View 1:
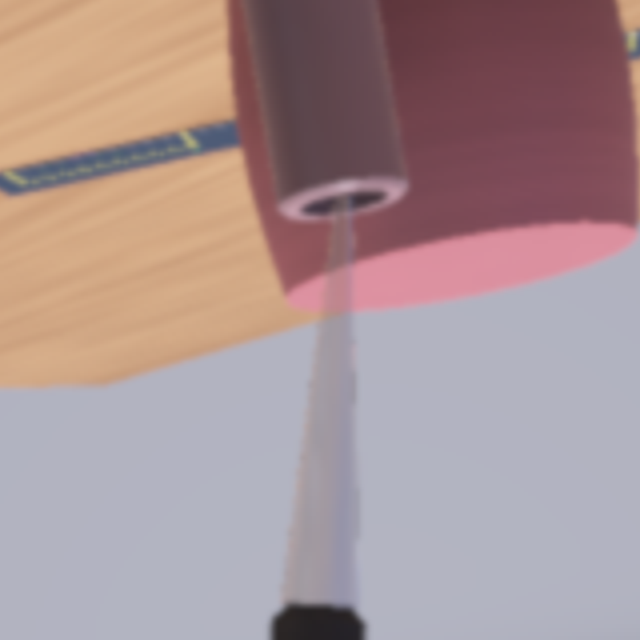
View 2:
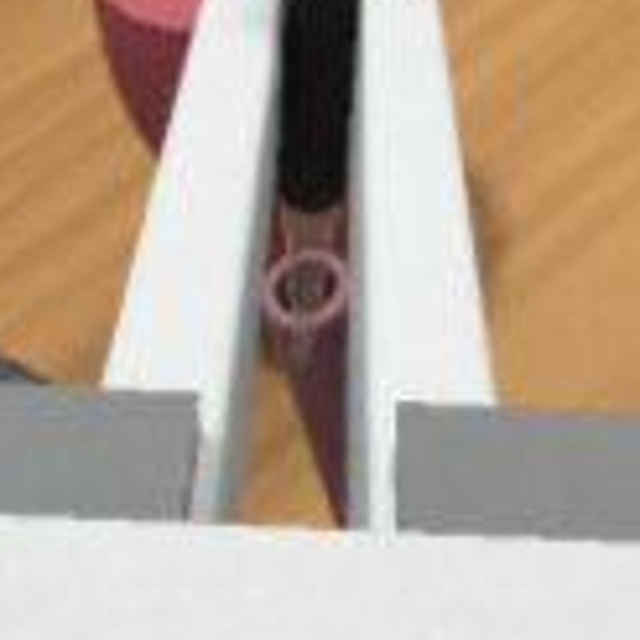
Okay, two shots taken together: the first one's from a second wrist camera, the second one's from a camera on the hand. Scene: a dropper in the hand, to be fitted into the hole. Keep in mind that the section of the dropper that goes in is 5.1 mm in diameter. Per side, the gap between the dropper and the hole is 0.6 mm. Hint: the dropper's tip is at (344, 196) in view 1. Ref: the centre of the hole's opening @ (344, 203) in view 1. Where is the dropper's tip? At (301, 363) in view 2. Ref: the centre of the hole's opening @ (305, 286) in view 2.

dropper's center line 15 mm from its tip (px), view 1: (330, 430)
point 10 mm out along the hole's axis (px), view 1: (368, 346)
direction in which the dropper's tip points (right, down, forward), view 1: [0.06, -1.00, -0.01]
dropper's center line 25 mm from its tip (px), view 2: (310, 199)
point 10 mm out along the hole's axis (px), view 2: (285, 221)
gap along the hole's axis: 2 mm
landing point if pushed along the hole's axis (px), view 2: (304, 374)
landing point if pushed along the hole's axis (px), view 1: (339, 170)

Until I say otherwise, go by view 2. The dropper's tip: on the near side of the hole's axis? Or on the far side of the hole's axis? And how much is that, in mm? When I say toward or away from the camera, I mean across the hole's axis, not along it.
9 mm to the near side

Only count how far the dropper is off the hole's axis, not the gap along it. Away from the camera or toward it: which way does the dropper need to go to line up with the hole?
away

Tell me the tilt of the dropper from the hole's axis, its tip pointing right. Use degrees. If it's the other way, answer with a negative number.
-12

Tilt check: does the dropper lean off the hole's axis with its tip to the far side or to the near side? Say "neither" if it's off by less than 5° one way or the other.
far side

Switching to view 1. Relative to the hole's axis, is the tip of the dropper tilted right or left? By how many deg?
13° right

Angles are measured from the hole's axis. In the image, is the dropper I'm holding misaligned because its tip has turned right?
Yes
